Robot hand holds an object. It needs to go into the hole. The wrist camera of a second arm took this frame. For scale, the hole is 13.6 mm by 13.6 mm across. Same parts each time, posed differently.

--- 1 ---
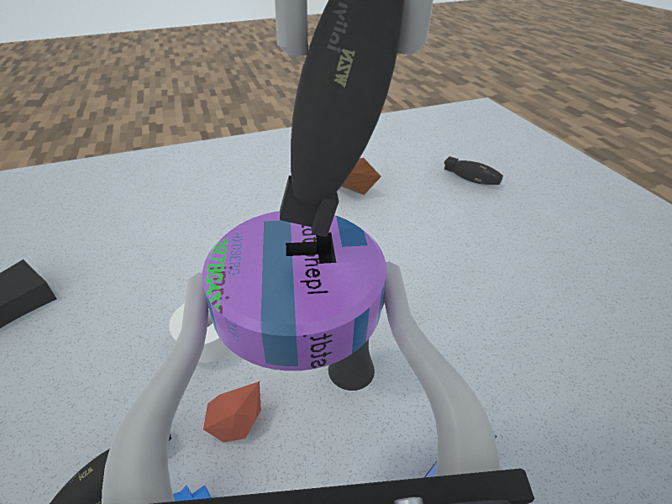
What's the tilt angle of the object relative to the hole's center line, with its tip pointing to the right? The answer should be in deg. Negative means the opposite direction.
-17
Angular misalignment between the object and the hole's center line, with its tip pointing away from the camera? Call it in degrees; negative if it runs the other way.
-8
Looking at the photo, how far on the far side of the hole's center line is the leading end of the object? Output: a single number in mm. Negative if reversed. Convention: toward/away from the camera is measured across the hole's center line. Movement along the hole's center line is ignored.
+0.5
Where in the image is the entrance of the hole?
(309, 248)

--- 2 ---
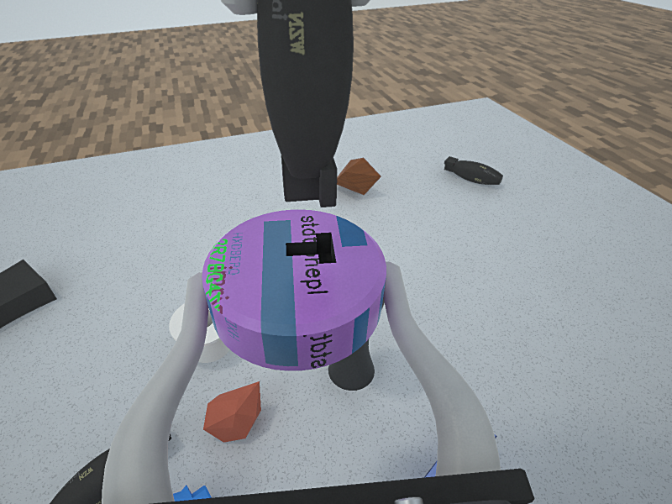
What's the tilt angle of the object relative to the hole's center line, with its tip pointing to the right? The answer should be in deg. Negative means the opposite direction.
0
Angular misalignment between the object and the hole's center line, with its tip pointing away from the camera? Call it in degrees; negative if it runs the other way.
0
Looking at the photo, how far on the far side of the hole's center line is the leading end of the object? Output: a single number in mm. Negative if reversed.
+2.2
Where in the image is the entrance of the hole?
(309, 248)

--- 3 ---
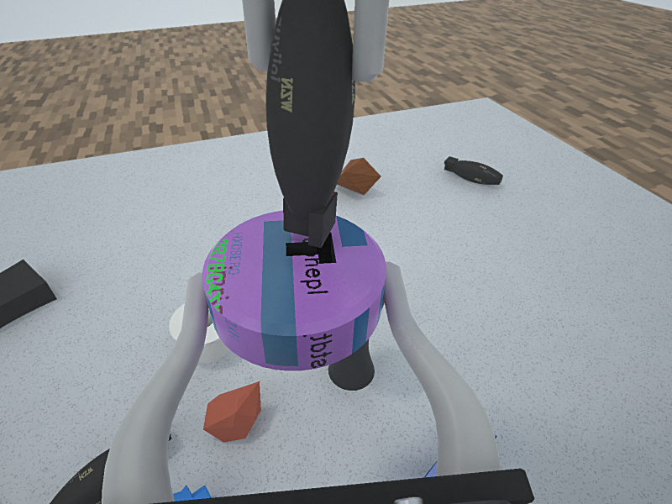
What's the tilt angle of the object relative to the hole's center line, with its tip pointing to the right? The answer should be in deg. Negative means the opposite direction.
-3
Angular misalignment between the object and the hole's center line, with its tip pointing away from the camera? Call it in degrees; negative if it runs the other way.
-3
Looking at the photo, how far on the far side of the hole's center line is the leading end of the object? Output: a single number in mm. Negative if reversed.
+4.3
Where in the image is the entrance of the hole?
(309, 248)

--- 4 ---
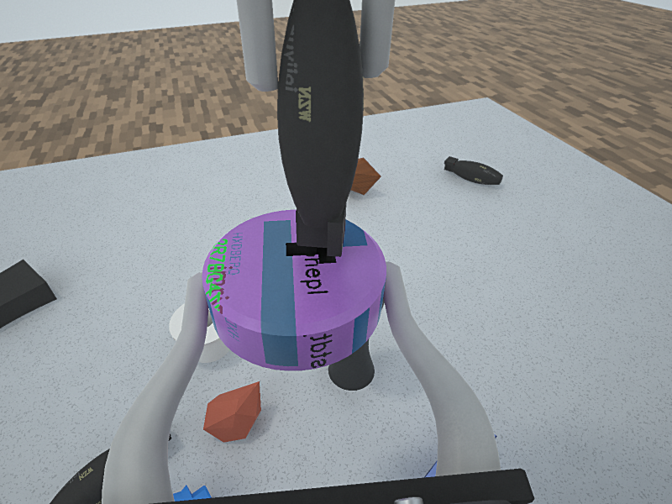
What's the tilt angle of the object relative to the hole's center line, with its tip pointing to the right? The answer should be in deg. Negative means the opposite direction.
0
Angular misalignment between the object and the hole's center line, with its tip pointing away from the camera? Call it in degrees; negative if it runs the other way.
-5
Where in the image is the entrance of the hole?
(309, 248)

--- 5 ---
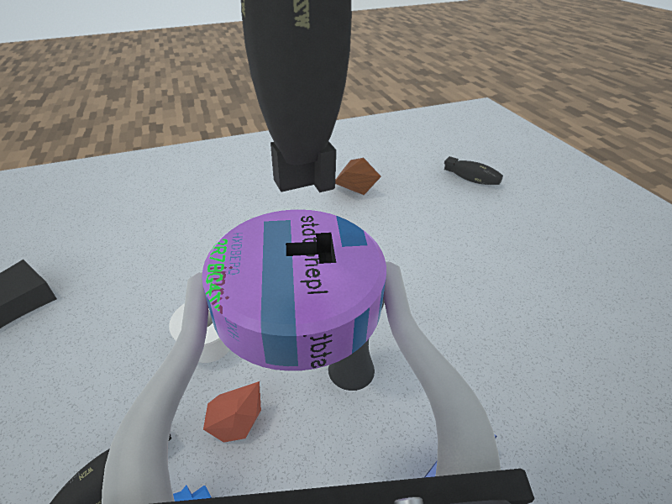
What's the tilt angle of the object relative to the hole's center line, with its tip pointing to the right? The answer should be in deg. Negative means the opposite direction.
0
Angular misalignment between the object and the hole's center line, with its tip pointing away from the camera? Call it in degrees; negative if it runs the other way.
+2
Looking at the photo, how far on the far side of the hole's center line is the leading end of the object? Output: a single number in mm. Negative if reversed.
-0.3
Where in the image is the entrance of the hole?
(309, 248)

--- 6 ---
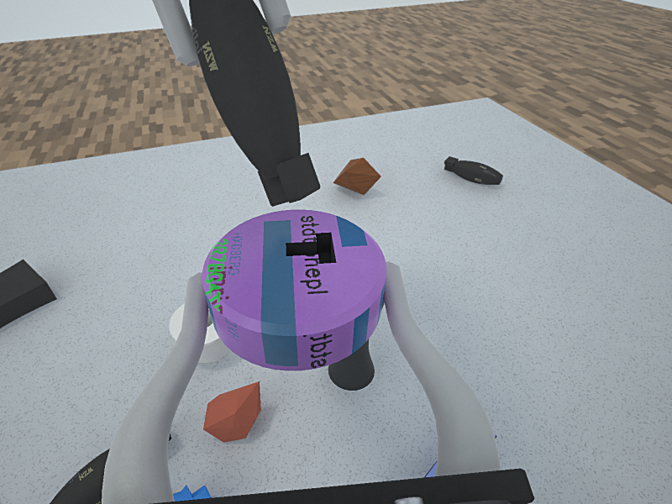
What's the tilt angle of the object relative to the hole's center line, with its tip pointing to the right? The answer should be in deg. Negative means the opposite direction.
+18
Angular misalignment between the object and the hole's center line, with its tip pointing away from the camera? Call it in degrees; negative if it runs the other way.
-27
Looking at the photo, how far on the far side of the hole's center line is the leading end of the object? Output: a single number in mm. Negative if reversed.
+10.4
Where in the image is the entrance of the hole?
(309, 248)

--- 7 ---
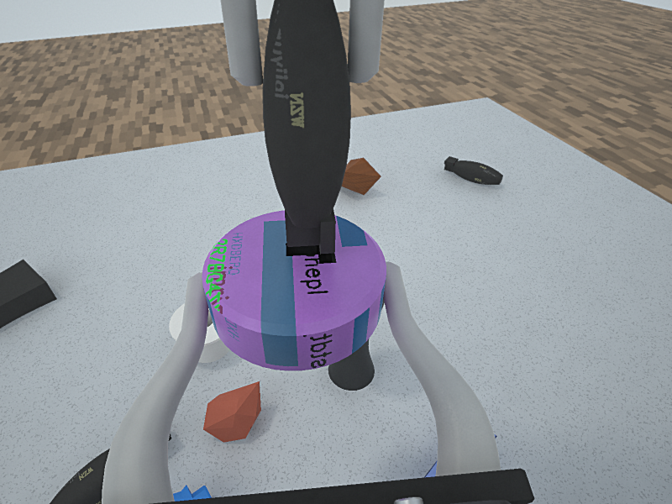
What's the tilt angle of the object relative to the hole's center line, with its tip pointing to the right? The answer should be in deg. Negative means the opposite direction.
0
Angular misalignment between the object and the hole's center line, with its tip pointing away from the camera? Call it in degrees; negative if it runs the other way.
0
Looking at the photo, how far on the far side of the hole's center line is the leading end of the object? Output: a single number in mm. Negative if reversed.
0.0
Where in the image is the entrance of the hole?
(309, 248)

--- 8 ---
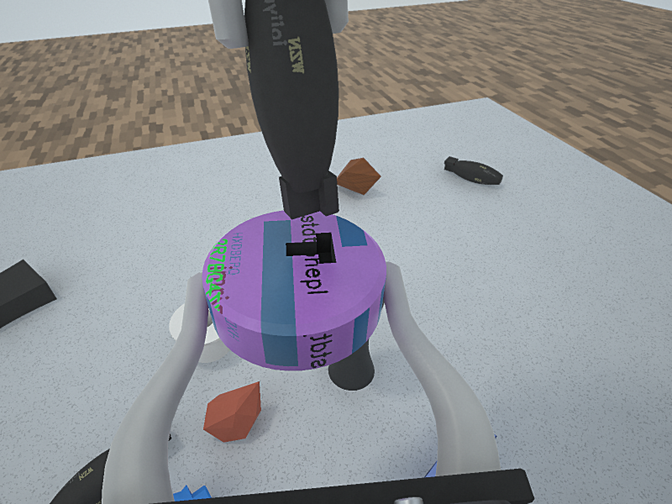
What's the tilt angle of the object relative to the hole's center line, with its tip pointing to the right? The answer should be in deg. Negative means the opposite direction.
+5
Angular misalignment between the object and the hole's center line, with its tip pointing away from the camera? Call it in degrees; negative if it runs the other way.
-8
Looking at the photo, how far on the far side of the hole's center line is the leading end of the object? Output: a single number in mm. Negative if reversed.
+5.6
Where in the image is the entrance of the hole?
(309, 248)
